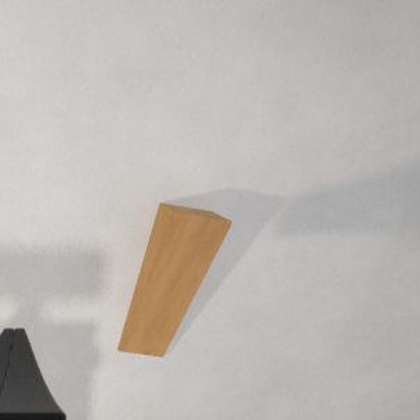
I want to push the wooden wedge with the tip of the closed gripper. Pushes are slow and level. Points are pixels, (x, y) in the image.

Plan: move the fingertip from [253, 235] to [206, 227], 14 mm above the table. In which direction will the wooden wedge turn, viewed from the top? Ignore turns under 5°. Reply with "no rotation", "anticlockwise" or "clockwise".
anticlockwise
